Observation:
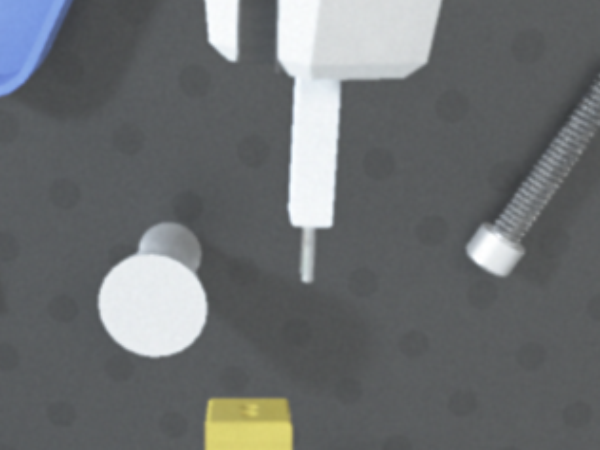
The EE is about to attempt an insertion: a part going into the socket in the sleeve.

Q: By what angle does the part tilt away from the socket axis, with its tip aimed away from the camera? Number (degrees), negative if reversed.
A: 8

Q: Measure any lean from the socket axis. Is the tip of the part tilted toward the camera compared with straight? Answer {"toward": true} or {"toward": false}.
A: {"toward": false}

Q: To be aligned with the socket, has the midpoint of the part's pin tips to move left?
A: Yes

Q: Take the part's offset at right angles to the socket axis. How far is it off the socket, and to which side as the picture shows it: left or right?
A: 7 mm to the right

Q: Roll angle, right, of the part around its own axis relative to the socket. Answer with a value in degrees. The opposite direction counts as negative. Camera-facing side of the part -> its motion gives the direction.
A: 1

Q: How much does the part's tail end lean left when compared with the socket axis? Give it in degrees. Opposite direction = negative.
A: -2

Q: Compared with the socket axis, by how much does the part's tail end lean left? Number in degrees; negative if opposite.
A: -2

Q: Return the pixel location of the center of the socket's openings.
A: x=248, y=410

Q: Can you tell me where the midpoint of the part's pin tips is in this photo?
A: x=306, y=276

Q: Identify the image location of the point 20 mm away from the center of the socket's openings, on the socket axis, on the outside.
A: x=248, y=249

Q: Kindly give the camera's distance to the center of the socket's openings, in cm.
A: 16.3 cm

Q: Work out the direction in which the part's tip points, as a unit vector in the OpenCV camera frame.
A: [-0.04, 0.91, 0.40]

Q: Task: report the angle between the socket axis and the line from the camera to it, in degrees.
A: 77 degrees

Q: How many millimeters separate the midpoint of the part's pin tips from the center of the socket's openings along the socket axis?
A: 17 mm

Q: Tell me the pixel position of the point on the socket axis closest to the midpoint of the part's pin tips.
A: x=248, y=275

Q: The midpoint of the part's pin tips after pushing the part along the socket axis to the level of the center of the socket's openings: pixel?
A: x=305, y=412

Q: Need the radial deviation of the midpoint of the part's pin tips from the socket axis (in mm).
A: 7 mm
